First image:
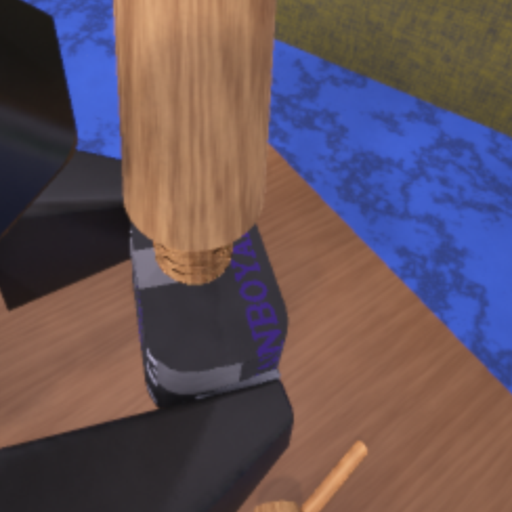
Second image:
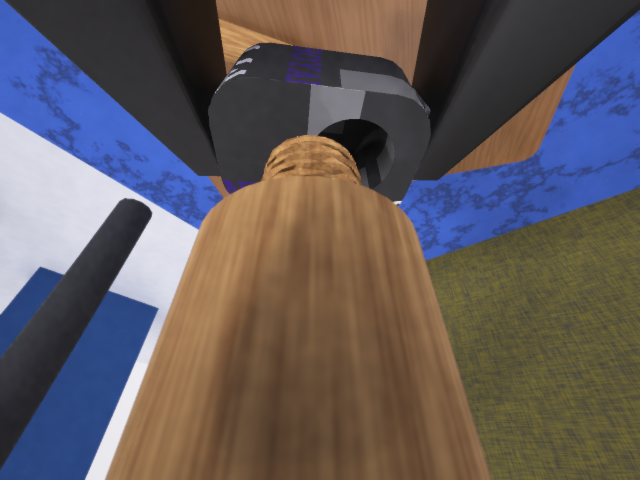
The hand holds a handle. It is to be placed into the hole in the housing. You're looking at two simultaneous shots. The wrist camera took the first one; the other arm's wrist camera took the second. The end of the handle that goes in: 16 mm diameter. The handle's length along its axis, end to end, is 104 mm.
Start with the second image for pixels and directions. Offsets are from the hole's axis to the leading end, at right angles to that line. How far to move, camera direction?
3 mm away from the camera.
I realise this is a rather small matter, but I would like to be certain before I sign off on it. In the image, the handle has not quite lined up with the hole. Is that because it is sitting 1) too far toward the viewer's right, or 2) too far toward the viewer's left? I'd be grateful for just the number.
2
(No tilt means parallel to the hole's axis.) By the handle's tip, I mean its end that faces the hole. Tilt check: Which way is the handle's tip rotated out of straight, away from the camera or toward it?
The tip is rotated 2° away from the camera.
